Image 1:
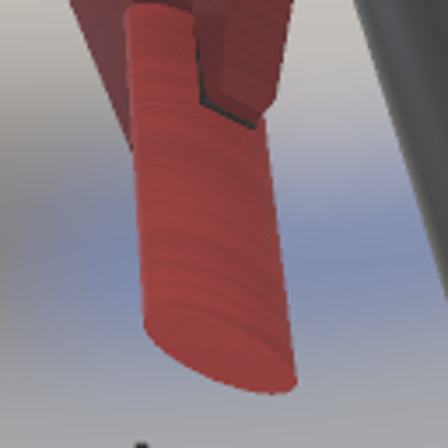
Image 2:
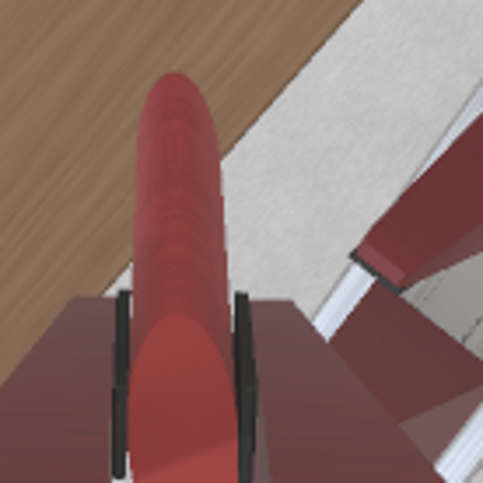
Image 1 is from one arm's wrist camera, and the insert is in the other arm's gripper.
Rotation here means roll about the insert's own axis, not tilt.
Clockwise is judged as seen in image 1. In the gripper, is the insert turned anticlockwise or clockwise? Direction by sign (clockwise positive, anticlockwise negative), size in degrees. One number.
4.3
